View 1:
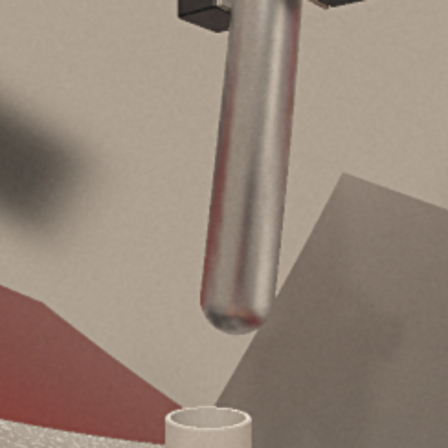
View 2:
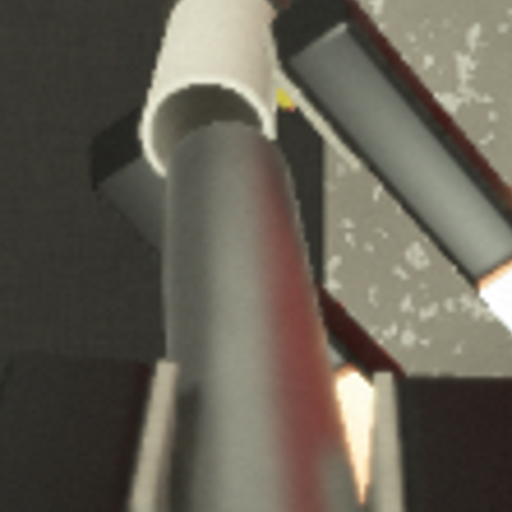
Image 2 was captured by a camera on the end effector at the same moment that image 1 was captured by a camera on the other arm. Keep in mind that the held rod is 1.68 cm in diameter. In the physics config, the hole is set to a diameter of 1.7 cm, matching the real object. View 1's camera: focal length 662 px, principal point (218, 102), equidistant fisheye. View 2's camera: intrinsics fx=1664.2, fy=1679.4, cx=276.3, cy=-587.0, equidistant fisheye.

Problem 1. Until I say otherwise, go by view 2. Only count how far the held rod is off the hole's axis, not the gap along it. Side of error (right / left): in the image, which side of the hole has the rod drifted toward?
Right
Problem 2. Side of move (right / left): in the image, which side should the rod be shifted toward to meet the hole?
Left
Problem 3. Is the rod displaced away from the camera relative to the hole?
No
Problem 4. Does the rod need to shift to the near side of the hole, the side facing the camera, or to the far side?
far
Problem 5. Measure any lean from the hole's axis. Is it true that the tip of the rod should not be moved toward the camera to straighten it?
No
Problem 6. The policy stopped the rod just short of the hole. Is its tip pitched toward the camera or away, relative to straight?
Its tip is pitched away from the camera.
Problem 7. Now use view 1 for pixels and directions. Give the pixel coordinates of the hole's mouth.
(208, 417)
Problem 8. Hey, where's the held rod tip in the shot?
(233, 333)
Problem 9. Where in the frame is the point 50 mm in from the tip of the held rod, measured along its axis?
(256, 115)
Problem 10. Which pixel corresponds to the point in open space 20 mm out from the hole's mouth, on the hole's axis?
(208, 332)
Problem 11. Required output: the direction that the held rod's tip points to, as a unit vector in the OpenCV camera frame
[-0.11, 0.98, -0.17]
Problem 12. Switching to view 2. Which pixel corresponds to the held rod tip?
(224, 162)
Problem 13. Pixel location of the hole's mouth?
(206, 135)
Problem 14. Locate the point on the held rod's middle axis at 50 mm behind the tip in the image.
(244, 330)
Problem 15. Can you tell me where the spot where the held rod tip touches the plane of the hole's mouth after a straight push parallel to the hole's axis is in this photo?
(232, 109)
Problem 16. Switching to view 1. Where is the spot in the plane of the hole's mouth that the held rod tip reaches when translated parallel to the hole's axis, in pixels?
(232, 415)
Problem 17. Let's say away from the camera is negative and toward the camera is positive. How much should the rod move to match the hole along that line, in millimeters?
+1.3 mm
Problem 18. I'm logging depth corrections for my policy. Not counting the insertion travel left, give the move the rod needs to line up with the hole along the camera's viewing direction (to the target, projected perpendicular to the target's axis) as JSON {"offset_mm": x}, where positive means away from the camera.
{"offset_mm": -1.3}
